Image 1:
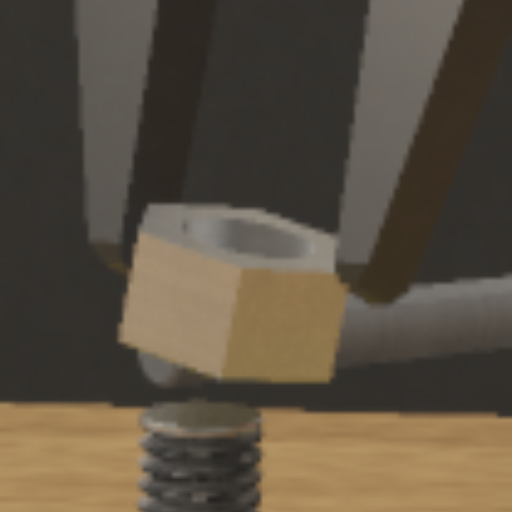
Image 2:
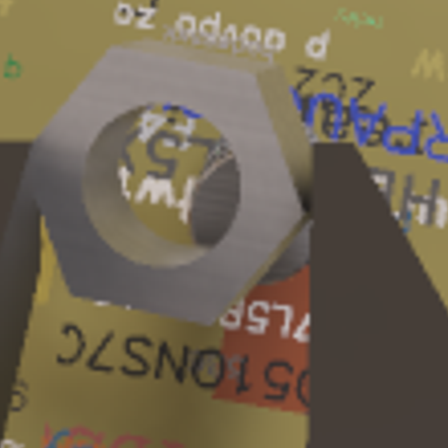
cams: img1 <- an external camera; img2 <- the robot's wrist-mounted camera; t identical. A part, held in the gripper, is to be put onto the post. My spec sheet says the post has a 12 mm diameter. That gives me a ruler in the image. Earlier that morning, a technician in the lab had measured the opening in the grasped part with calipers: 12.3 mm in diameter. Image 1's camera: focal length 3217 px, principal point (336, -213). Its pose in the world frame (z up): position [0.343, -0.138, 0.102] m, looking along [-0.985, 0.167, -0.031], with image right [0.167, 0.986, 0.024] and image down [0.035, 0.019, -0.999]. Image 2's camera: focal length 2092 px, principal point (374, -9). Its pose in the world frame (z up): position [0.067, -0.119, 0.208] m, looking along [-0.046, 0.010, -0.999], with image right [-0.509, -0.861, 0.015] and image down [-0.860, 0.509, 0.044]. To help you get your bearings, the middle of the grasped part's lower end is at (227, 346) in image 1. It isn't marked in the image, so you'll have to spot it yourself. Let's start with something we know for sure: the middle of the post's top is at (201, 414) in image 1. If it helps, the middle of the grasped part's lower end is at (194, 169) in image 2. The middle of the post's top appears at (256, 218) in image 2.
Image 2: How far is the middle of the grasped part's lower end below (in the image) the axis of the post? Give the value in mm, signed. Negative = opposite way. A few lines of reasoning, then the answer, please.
Leading end at (194, 169), post at (256, 218)
Gap along the axis ≈ 7.7 mm
Pushed straight on, it lands at (201, 157)
Its miss has a component of 60.5 px toward the top of the picture
Scale that way ≈ 11.93 px/mm
Offset = 60.5 / 11.93 = 5.1 mm
Final answer: -5.1
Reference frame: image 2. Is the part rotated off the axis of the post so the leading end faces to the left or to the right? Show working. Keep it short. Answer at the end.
Leading end at (194, 169)
10 mm back along its center line: (161, 185)
If it were straight, that would be at (185, 187)
The difference has a component of 23.8 px to the left
At about 13.36 px/mm, that's 23.8 / 13.36 = 1.8 mm
Its back end leans asin(1.8 / 10) = 10° that way, so its leading end points to the right
Final answer: right
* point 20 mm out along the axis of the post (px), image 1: (206, 198)
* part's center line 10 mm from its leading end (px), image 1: (247, 239)
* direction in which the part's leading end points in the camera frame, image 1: [-0.19, 0.98, 0.11]
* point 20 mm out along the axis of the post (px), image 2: (245, 259)
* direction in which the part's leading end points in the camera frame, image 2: [0.16, -0.03, 0.99]
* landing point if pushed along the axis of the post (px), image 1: (225, 430)
